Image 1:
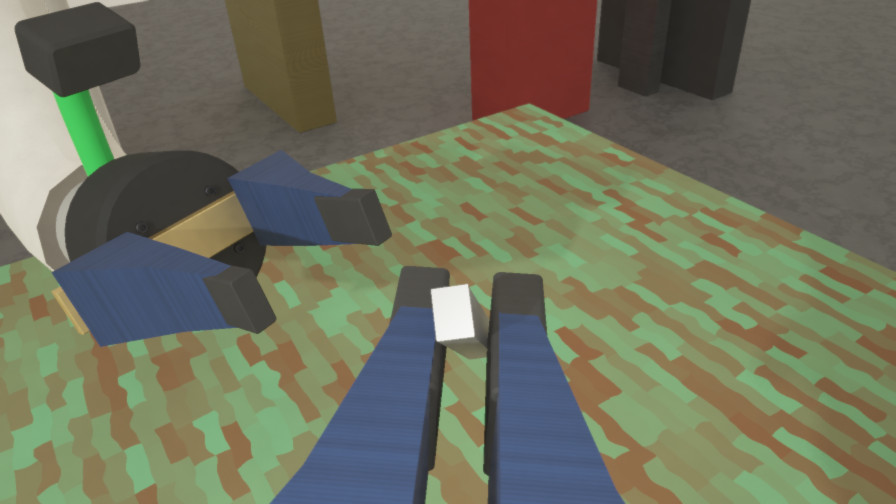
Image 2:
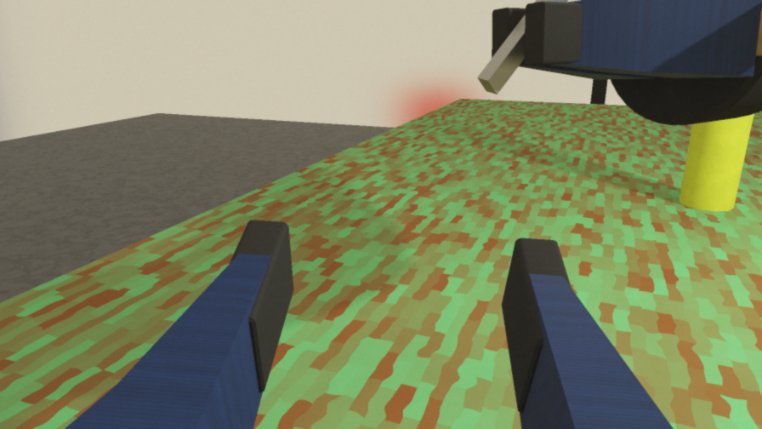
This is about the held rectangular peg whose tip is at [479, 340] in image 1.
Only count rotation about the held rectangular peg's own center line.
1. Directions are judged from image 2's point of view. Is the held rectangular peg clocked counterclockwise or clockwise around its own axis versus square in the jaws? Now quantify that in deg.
Clockwise, 11°
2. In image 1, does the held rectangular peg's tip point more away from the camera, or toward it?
Away
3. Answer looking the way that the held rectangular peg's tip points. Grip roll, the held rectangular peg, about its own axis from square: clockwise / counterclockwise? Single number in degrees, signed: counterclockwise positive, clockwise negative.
+11
